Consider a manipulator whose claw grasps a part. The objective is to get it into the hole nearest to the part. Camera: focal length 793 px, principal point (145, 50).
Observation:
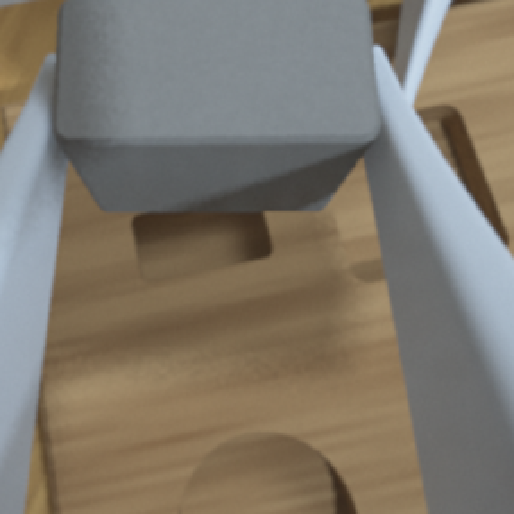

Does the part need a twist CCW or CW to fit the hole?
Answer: It needs a 12° twist CCW.
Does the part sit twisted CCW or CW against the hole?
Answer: It sits twisted 12° CW.
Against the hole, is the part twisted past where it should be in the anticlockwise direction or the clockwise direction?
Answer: clockwise
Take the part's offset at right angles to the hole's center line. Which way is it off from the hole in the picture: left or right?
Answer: Right
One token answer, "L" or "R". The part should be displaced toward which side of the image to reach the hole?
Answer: L
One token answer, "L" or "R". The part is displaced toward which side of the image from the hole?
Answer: R
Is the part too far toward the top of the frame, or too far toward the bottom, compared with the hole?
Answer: Too far toward the bottom
